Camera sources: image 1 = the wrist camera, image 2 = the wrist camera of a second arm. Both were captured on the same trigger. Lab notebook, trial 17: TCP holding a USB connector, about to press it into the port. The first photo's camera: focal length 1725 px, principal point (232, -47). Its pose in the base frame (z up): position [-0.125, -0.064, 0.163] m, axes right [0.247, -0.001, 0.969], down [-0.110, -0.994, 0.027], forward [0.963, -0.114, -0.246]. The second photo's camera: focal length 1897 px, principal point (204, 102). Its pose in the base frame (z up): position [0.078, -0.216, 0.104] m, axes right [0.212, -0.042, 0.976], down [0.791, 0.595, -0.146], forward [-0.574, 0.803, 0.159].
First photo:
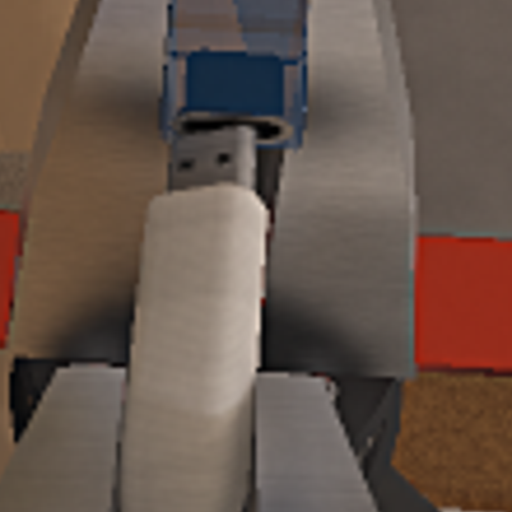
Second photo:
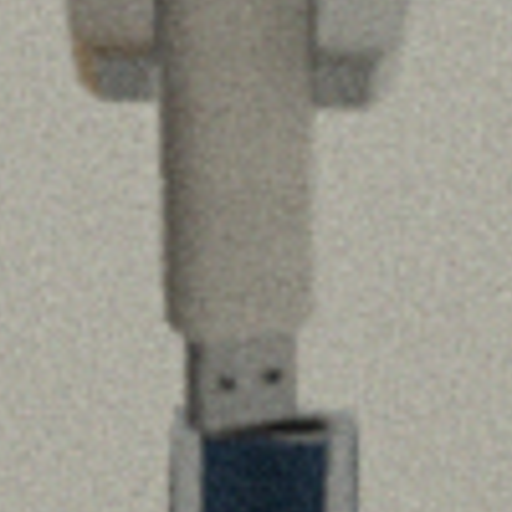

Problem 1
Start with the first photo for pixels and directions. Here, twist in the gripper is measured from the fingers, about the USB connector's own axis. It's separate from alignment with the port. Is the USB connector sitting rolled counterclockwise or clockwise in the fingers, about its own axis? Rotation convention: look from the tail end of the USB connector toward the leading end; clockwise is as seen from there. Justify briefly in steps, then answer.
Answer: Across its leading end, its midline runs from (173, 143) to (255, 129)
Square in the fingers, that would run from (168, 132) to (259, 140)
So it's rolled about 27° counterclockwise
=> Counterclockwise

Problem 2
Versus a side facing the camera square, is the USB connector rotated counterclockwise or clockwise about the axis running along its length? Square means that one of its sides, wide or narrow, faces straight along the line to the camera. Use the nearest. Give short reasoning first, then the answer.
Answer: Across its leading end, its midline runs from (173, 143) to (255, 129)
Square to the camera, that would run from (168, 132) to (259, 140)
So it's rolled about 28° counterclockwise
=> Counterclockwise

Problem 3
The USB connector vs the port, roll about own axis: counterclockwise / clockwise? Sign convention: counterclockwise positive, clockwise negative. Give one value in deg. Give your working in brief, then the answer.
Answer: Across its leading end, its midline runs from (173, 143) to (255, 129)
Matched to the port, that would run from (168, 132) to (259, 140)
So it's rolled about 27° counterclockwise
=> +27

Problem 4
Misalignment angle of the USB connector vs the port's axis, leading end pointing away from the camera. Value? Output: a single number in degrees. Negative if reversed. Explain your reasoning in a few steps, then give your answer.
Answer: If it were straight, the USB connector would be seen about 61° from end-on
It's seen about 59° from end-on
Its tail end leans 61 - 59 = 2° closer to the camera, so its leading end points farther from the camera
=> +2
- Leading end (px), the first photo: (214, 136)
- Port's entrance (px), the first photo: (232, 127)
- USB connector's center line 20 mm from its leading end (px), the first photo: (194, 345)
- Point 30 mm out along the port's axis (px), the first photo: (215, 459)
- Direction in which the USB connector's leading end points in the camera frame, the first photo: [0.07, -0.80, 0.60]
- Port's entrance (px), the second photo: (264, 425)
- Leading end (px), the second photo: (242, 421)
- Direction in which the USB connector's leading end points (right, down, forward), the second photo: [0.02, 0.98, 0.18]
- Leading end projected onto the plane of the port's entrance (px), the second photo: (242, 428)
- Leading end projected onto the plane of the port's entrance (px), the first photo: (214, 131)

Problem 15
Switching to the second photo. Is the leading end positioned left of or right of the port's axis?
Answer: Left

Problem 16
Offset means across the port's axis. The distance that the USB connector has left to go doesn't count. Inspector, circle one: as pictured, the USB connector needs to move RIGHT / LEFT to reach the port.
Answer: Right

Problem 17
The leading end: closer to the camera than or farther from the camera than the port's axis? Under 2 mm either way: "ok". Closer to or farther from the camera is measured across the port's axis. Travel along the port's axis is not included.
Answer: ok
